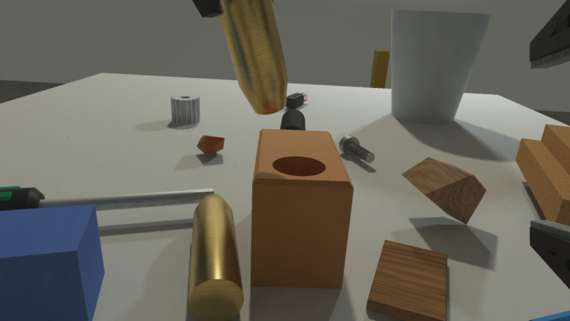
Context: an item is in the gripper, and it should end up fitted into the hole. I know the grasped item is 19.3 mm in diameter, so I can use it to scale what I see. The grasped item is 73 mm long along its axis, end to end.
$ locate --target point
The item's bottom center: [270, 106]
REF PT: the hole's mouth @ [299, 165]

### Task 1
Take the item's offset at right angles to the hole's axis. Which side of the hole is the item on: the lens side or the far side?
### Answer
the far side
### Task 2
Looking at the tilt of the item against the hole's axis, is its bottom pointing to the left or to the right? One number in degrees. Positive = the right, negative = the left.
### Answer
+14
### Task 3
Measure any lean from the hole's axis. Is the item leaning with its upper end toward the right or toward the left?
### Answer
Its upper end is leaning toward the left.
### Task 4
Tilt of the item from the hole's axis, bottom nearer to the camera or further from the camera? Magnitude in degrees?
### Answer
Further, 14°
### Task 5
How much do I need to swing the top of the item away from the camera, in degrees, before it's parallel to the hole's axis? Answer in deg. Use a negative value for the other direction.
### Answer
+14
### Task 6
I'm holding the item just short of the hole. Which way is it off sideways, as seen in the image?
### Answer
Left.
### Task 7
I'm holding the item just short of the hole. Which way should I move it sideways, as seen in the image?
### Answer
Right.
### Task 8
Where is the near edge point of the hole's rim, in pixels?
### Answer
[299, 176]
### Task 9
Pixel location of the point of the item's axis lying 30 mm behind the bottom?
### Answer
[251, 32]
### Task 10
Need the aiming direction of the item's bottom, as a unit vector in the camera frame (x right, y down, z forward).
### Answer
[0.20, 0.81, 0.55]
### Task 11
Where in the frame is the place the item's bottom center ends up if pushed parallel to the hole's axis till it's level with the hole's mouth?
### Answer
[268, 158]
